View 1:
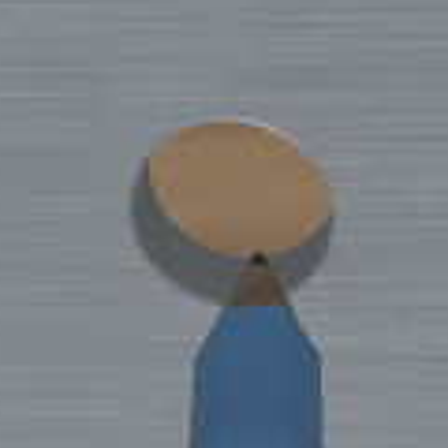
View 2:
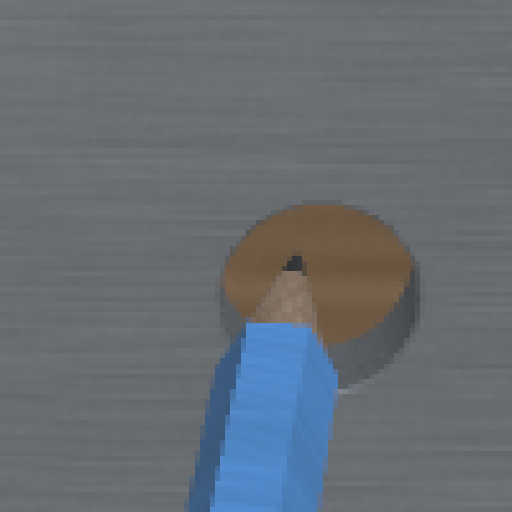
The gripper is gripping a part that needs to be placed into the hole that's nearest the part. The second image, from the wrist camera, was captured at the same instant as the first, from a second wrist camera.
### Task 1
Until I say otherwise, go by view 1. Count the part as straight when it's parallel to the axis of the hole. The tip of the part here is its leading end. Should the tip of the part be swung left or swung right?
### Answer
It should be swung right.

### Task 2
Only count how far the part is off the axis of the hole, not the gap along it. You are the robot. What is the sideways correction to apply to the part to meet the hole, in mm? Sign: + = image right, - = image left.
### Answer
-2.5 mm

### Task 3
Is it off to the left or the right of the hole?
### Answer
right

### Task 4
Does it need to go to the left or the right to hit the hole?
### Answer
left

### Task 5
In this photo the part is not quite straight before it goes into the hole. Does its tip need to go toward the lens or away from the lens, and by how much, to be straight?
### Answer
Toward the lens, 4°

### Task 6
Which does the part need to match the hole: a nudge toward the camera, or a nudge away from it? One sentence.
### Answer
It needs a nudge toward the camera.
